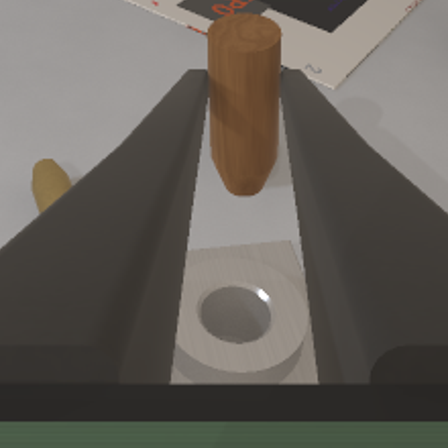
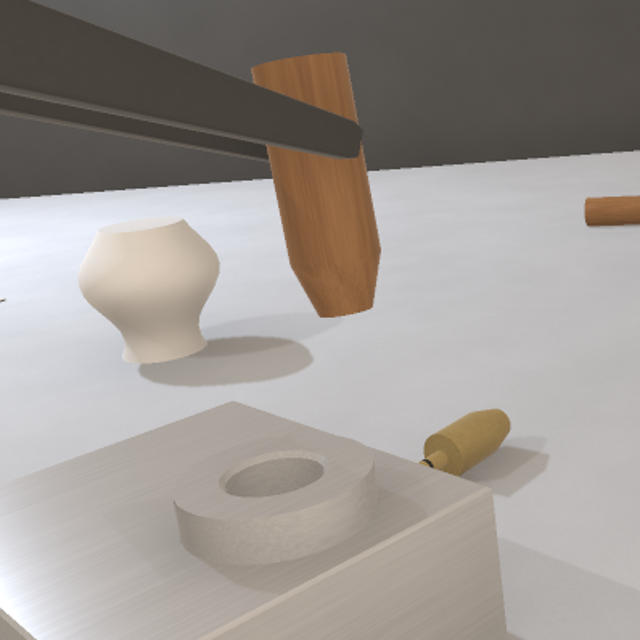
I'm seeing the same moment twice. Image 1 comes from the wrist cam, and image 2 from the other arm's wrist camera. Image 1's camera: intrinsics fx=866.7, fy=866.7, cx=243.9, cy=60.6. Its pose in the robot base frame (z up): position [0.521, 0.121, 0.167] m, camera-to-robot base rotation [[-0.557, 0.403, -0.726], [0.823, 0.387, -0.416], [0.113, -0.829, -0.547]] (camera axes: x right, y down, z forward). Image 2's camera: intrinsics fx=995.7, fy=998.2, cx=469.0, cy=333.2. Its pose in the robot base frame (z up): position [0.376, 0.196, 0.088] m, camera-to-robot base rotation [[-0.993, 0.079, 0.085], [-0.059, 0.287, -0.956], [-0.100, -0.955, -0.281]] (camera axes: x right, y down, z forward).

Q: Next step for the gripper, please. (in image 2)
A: Tilt the held round peg's rear end 2° to the right and 6° nearer to the camera, pivoting on its lower end. Shift the held round peg 13.6 mm to the left and 5.5 mm nearer to the camera. Then push it straight in.
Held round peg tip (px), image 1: (244, 183)
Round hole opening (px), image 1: (236, 310)
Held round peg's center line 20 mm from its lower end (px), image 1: (244, 102)
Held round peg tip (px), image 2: (346, 311)
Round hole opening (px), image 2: (274, 472)
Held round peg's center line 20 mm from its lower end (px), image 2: (319, 173)
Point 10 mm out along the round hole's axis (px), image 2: (263, 407)
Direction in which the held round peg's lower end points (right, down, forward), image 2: [0.16, 0.97, 0.19]
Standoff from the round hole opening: 20.6 mm
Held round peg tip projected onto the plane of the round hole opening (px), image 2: (364, 442)
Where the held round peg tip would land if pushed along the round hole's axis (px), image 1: (233, 256)

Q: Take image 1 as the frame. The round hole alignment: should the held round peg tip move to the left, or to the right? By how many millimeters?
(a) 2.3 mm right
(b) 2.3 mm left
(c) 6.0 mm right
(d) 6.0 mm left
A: a
